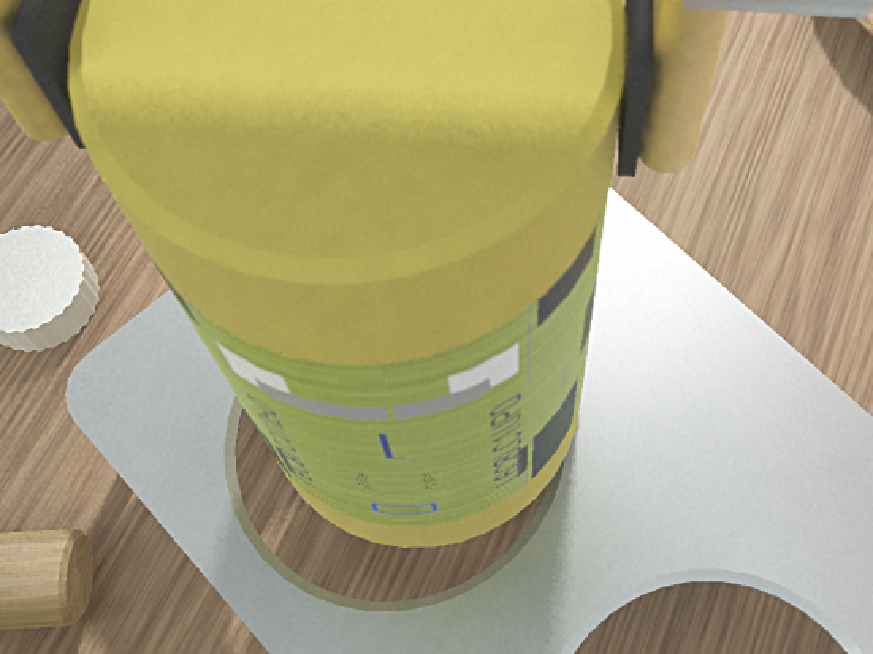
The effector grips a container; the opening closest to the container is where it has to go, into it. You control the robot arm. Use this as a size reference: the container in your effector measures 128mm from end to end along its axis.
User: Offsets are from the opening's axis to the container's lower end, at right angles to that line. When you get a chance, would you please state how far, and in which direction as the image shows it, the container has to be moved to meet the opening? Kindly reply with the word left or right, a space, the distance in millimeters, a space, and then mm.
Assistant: left 7.6 mm
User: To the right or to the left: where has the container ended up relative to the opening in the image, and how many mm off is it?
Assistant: To the right, 7.6 mm
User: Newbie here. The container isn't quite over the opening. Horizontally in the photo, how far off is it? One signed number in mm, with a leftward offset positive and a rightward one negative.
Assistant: -7.6 mm
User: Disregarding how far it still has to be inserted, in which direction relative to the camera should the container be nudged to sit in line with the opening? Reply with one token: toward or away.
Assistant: toward
